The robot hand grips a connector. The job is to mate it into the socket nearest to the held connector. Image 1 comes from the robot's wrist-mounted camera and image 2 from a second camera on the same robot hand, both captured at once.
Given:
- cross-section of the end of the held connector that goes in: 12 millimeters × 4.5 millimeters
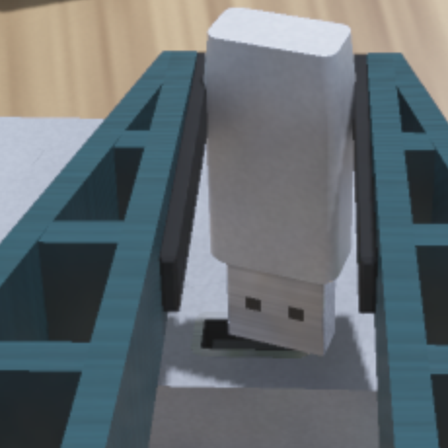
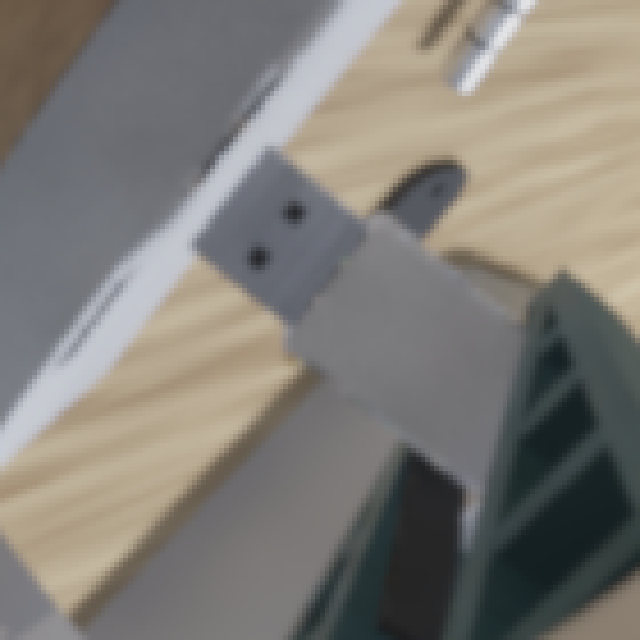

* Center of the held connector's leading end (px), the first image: (281, 333)
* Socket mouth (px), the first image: (252, 334)
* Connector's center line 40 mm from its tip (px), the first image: (279, 41)
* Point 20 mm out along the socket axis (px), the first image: (245, 215)
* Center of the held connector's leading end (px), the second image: (228, 194)
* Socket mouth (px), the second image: (234, 135)
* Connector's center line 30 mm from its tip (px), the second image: (479, 392)
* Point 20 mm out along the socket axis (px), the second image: (398, 275)
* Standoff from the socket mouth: 3.2 mm
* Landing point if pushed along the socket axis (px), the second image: (202, 171)
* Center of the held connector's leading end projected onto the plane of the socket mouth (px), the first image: (282, 351)

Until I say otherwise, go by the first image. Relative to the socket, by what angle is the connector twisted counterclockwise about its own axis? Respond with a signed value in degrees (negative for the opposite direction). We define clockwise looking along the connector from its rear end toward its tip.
-16

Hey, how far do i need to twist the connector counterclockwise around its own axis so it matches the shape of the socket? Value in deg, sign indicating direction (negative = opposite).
16

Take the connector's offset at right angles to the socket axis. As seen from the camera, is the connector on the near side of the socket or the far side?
near

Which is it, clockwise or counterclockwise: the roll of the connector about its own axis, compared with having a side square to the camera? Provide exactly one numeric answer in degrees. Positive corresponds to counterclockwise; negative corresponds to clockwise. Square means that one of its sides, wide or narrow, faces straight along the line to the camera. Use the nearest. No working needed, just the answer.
-20

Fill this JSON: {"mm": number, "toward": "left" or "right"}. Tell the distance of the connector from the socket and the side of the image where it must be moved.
{"mm": 3.5, "toward": "left"}

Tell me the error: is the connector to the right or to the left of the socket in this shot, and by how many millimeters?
To the right, 3.5 millimeters

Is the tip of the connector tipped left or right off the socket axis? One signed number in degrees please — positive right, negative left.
-1

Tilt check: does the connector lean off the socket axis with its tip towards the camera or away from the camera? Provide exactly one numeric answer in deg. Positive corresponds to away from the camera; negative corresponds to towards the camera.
-7

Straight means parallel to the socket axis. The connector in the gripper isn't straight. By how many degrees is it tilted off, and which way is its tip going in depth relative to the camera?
7°, tip toward the camera

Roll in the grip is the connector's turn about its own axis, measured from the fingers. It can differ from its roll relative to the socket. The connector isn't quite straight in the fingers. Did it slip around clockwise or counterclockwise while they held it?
It slipped around clockwise, 18 degrees.

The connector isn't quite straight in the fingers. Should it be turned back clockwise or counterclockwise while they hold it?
It should be turned back counterclockwise, 18 degrees.

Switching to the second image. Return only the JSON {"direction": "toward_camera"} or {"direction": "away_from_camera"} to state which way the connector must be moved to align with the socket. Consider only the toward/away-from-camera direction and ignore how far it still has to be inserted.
{"direction": "away_from_camera"}

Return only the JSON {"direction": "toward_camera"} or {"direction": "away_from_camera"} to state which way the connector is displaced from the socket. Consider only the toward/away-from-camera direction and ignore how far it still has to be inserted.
{"direction": "toward_camera"}
